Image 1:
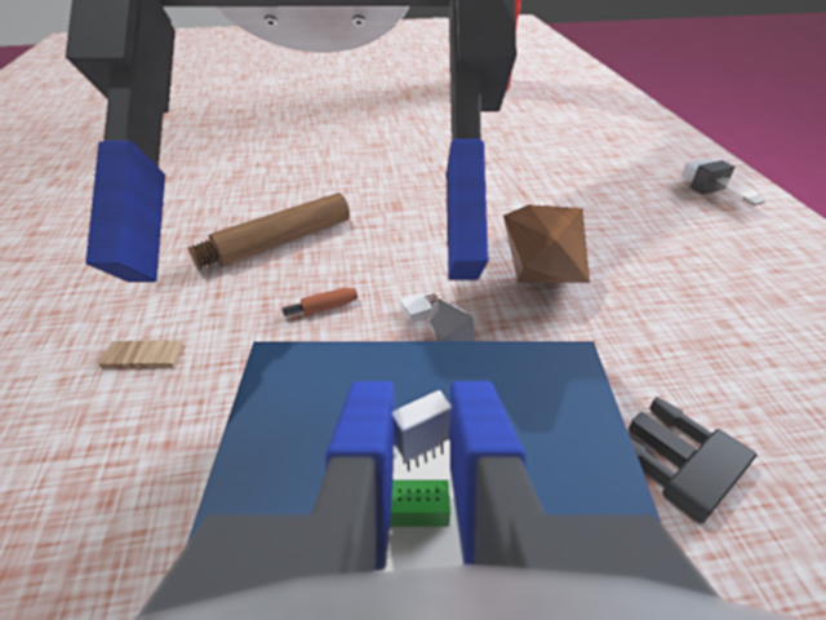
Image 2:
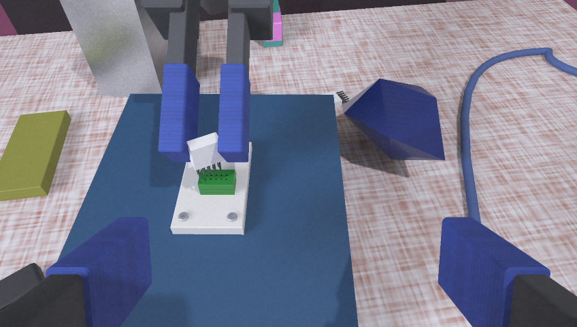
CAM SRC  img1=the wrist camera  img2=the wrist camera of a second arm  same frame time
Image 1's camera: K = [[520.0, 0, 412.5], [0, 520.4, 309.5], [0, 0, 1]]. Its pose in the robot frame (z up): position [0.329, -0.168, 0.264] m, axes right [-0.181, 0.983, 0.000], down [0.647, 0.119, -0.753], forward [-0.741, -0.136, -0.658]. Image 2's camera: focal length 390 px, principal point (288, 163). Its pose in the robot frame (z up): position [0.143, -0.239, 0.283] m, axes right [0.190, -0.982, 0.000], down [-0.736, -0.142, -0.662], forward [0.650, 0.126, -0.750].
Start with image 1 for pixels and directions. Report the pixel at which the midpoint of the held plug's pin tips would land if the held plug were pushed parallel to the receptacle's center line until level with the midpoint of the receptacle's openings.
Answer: (422, 478)
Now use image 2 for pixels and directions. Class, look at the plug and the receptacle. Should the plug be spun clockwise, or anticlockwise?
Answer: clockwise
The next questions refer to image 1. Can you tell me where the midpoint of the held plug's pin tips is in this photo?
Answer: (423, 458)
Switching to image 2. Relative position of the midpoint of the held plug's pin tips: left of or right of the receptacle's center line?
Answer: Left
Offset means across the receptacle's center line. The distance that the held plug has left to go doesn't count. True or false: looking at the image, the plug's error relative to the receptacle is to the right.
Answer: False
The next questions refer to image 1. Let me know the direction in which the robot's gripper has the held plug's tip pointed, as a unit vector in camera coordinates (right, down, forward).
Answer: [0.04, 0.75, 0.66]
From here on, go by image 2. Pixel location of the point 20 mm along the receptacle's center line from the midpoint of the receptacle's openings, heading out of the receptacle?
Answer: (210, 149)
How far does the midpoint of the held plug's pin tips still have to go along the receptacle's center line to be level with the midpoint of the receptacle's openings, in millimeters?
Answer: 10 mm
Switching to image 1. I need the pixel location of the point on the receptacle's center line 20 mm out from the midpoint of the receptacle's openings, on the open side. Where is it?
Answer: (418, 452)
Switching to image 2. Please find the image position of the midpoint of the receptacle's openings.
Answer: (216, 176)
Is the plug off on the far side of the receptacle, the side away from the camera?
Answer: No
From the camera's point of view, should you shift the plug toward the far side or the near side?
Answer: The far side
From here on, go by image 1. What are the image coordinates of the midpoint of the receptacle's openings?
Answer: (418, 495)
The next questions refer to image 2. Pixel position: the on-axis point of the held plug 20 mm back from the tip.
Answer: (204, 142)
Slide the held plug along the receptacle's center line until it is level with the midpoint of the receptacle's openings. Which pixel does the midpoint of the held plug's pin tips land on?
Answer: (212, 184)
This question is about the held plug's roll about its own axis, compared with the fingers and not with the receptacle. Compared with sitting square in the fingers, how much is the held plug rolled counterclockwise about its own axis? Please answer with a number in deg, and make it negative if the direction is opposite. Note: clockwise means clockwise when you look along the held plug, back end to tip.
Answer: 29
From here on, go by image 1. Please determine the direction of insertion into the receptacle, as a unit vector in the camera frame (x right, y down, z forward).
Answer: [0.00, 0.75, 0.66]
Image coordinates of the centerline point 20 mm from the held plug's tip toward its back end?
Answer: (421, 411)
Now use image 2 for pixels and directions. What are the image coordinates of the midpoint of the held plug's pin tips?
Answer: (209, 171)
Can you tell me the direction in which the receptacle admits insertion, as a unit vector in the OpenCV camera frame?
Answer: [0.00, 0.66, 0.75]
